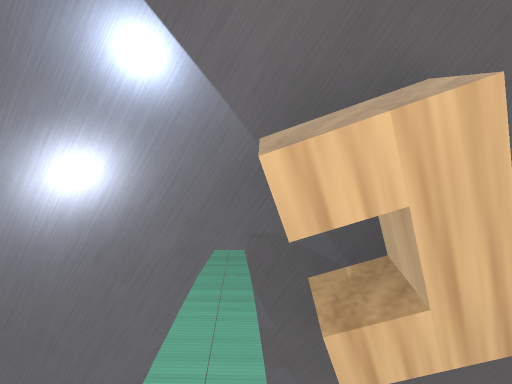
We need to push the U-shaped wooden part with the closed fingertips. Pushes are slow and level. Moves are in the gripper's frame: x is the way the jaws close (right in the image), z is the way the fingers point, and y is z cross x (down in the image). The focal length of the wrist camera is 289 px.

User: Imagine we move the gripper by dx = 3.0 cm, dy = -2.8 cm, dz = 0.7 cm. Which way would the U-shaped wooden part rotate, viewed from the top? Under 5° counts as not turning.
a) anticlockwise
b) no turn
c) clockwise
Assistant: c

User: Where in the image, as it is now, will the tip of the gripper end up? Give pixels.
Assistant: (332, 176)

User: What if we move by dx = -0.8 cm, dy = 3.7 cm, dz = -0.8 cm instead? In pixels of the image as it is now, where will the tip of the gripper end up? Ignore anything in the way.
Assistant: (214, 350)

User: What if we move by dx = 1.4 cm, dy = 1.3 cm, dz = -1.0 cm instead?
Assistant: (275, 318)

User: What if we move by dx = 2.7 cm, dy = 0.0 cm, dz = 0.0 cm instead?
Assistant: (316, 265)

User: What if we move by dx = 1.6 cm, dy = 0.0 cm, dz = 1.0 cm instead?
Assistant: (277, 243)

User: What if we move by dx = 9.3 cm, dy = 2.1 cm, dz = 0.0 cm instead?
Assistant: (497, 309)
